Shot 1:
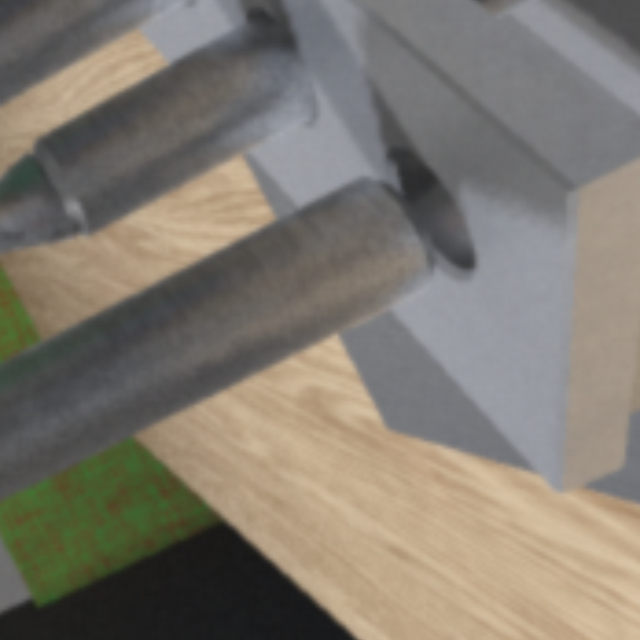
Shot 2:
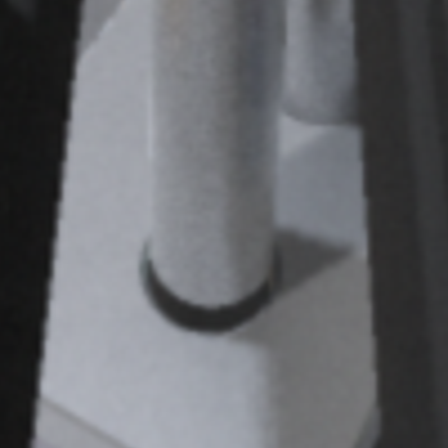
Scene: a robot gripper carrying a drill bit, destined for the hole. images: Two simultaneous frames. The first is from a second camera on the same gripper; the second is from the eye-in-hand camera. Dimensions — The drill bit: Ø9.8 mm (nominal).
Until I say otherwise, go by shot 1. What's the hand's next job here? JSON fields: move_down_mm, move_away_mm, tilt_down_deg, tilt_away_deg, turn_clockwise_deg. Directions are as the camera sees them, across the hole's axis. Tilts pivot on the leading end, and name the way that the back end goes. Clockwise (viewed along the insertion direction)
{"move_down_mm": 0.0, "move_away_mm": 0.1, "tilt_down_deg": 0, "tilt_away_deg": 0, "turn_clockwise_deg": 0}
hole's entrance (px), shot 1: x=428, y=214
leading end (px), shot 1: x=403, y=227
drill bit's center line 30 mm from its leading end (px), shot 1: x=29, y=417
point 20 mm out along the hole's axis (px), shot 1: x=171, y=345
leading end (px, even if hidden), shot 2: x=212, y=252
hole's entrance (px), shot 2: x=211, y=265
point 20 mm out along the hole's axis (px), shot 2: x=214, y=97
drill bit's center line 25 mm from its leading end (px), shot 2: x=217, y=35
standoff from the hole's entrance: 2 mm
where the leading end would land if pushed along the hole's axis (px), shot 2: x=211, y=267
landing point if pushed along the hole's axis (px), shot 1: x=429, y=214
